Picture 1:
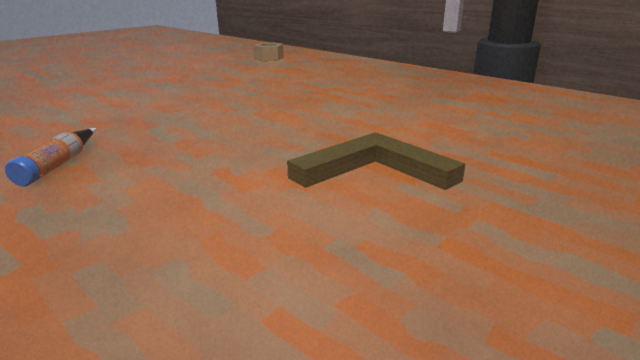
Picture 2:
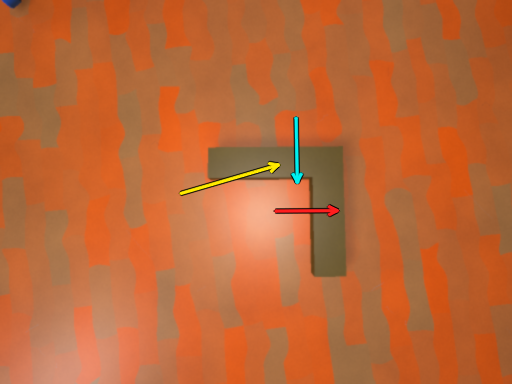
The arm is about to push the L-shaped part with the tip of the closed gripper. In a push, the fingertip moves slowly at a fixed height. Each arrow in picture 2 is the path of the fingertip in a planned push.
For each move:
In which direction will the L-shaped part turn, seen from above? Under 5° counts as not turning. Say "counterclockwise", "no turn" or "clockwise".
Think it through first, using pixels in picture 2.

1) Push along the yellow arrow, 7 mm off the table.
Center of mass: (296, 189)
Path: (181, 193) to (278, 165)
Looking along the push, its line passes 18 mm left of the center of mass.
Pushing on the left turns it clockwise.
Answer: clockwise
